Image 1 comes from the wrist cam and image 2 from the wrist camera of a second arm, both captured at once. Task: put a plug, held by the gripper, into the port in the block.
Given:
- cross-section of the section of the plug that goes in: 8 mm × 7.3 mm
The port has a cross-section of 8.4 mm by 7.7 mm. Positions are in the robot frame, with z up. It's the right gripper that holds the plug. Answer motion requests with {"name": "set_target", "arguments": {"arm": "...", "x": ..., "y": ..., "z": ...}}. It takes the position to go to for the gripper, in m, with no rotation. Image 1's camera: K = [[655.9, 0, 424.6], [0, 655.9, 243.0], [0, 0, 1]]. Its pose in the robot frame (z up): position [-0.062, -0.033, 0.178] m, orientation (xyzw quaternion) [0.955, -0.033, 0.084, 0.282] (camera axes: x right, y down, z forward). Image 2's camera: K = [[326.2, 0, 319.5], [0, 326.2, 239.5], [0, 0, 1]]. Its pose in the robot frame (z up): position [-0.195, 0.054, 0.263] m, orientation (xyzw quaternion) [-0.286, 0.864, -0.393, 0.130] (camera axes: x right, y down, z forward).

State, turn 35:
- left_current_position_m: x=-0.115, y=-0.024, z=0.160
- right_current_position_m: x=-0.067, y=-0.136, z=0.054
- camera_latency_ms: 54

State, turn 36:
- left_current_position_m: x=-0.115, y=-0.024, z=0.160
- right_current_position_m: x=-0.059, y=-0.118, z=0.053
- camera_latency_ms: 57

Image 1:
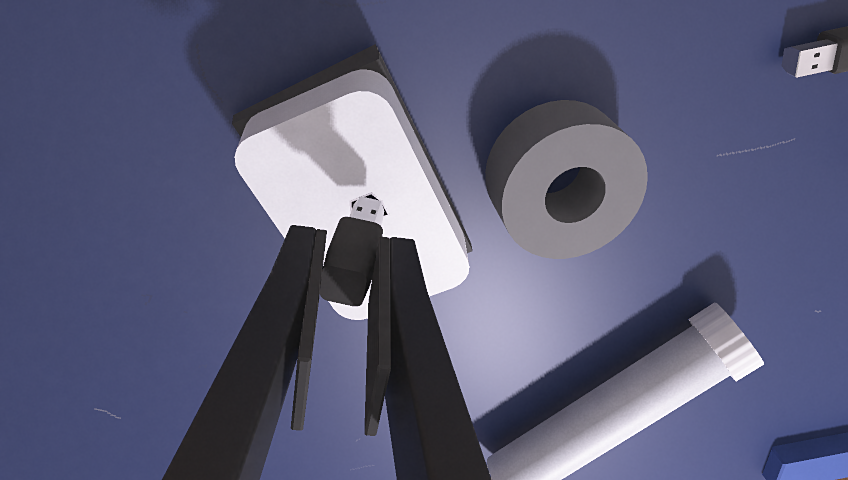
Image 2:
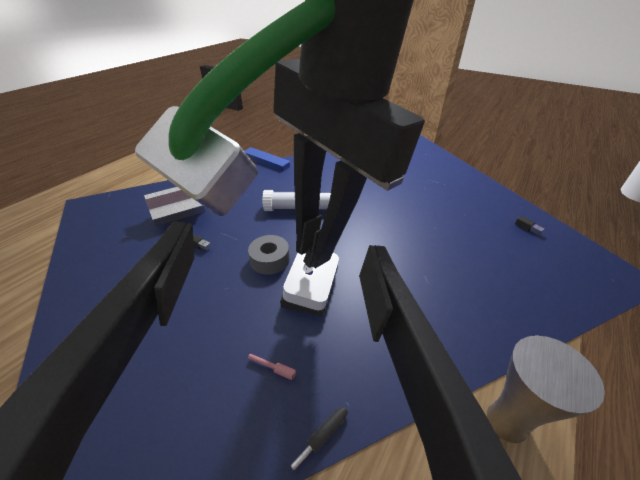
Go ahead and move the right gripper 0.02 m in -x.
{"name": "set_target", "arguments": {"arm": "right", "x": -0.079, "y": -0.118, "z": 0.053}}
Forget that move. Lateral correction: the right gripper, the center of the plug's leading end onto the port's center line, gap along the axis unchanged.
{"name": "set_target", "arguments": {"arm": "right", "x": -0.060, "y": -0.122, "z": 0.053}}
